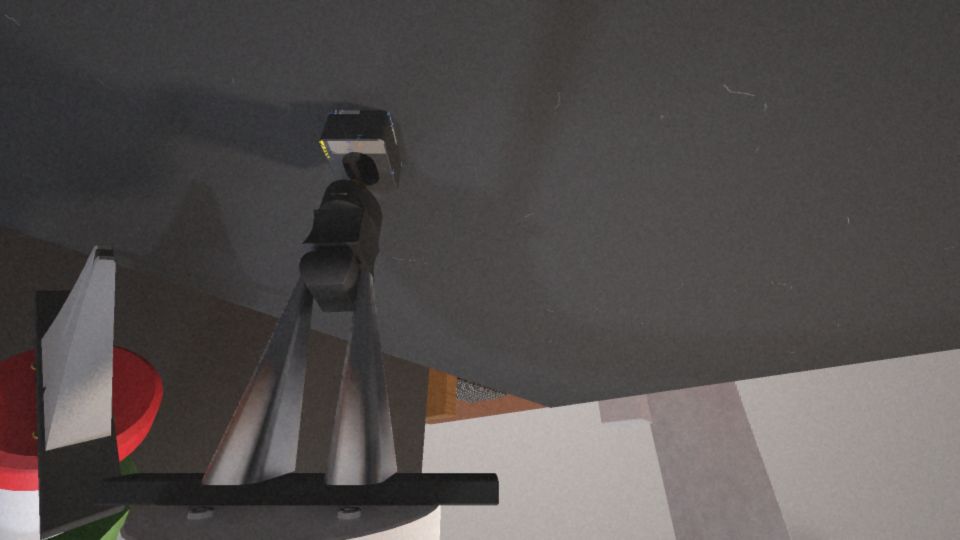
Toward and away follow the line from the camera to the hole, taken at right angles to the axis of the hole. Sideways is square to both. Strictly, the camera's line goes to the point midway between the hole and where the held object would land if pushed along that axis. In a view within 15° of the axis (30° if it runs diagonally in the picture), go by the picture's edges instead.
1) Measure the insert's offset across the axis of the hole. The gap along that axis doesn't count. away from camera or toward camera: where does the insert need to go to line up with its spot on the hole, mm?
toward camera, 8.2 mm
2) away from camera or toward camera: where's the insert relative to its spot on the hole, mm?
away from camera, 8.2 mm
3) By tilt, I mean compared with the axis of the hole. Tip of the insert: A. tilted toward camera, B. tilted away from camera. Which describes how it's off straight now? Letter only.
B
